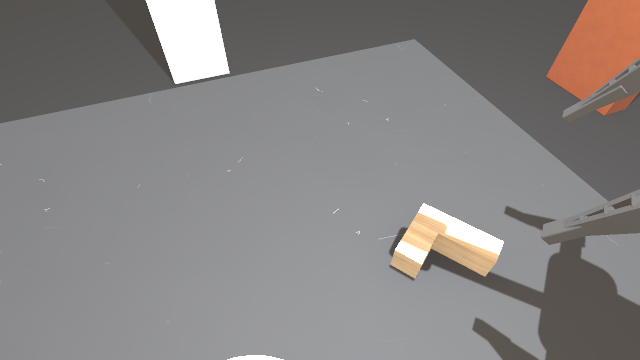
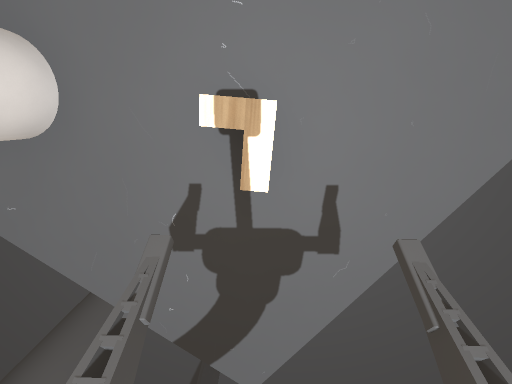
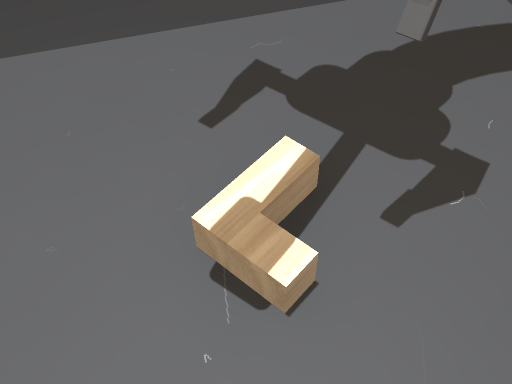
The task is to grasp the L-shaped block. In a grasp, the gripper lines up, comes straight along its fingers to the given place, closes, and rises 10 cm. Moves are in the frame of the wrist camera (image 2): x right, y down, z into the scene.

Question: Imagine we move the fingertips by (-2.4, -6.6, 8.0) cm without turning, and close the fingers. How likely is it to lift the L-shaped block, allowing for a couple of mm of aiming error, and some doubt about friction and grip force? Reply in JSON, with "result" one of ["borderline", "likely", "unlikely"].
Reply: {"result": "likely"}

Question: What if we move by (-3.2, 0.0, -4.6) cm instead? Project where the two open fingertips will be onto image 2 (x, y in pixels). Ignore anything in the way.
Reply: (25, 264) and (372, 272)

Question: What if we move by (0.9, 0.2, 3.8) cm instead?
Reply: (205, 229) and (374, 232)

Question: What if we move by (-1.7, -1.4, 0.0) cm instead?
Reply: (140, 210) and (360, 214)

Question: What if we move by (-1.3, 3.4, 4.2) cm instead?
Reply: (174, 277) and (339, 281)

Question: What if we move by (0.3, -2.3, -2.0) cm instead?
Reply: (163, 193) and (427, 197)

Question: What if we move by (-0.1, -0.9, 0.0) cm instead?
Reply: (170, 219) and (391, 223)

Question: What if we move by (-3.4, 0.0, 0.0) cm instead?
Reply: (105, 238) and (324, 242)
